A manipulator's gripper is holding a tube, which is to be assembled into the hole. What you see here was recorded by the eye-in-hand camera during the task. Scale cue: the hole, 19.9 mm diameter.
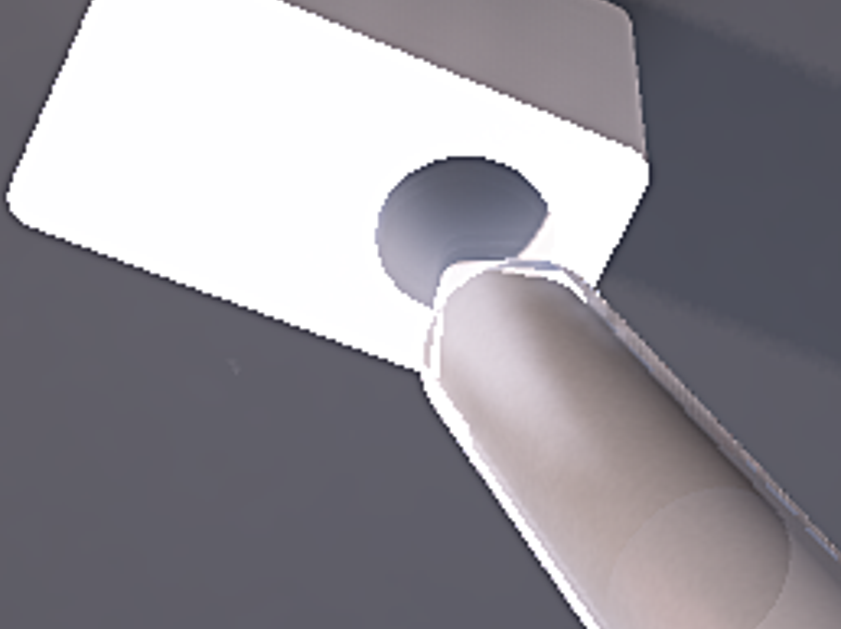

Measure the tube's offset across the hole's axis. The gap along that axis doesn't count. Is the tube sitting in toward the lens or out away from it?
in
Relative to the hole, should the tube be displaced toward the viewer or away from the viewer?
Away from the viewer
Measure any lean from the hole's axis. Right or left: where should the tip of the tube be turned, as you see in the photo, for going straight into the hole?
right
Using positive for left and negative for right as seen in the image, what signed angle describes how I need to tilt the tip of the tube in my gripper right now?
-20°
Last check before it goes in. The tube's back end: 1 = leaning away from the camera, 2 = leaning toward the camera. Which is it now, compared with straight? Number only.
2
